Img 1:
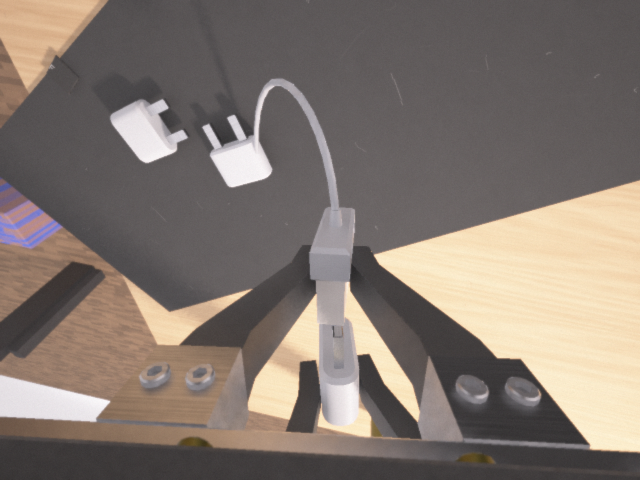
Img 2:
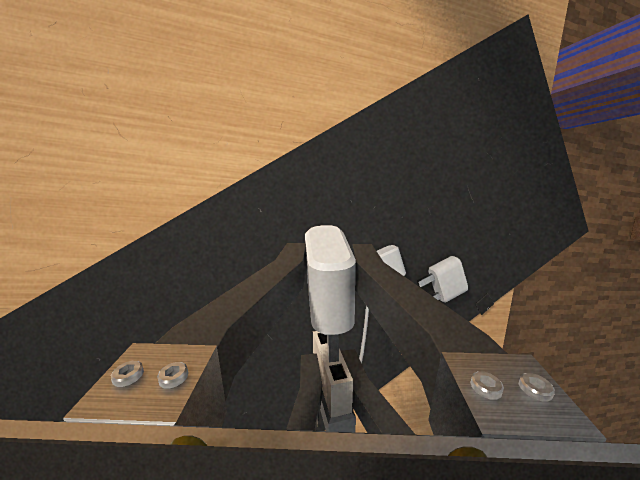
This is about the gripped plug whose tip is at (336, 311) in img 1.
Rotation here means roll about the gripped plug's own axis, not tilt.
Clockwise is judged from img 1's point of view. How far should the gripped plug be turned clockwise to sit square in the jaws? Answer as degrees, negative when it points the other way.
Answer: -7

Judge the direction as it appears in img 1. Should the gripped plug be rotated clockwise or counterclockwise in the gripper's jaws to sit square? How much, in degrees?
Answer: counterclockwise, 7°

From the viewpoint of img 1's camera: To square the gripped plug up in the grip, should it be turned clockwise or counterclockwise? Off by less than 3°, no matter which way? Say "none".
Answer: counterclockwise

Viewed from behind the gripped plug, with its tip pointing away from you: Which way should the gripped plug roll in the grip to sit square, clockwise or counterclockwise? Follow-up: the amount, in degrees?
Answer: clockwise, 7°
